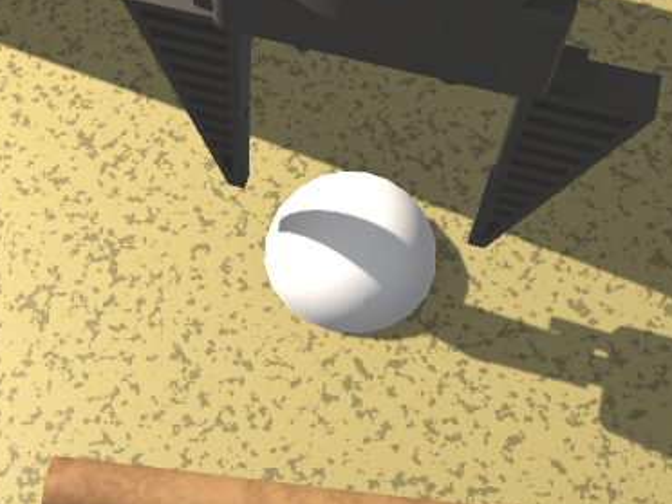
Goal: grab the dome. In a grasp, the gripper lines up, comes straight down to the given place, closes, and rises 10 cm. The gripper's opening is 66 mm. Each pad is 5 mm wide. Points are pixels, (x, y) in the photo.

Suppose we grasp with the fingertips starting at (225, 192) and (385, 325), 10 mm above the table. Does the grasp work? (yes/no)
no
